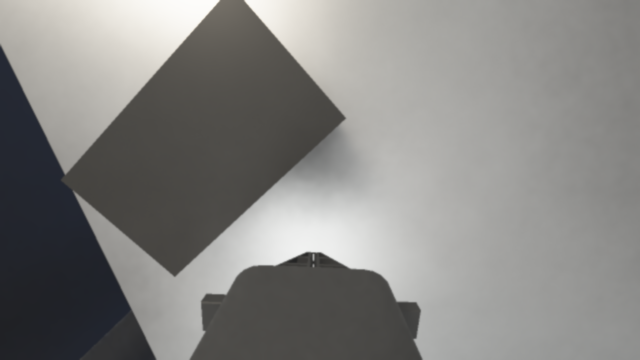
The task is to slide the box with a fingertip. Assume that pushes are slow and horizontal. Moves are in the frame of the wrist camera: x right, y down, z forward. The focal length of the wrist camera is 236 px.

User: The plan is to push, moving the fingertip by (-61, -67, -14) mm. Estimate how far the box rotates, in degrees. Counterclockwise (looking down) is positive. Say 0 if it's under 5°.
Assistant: 0

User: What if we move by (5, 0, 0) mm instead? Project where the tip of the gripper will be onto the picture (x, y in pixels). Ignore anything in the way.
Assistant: (320, 255)

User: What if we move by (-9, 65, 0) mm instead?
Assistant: (299, 353)

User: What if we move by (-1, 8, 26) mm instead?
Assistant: (313, 255)

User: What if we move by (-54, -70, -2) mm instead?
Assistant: (232, 149)

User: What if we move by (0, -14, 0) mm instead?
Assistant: (313, 234)

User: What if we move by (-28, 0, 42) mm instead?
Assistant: (282, 239)
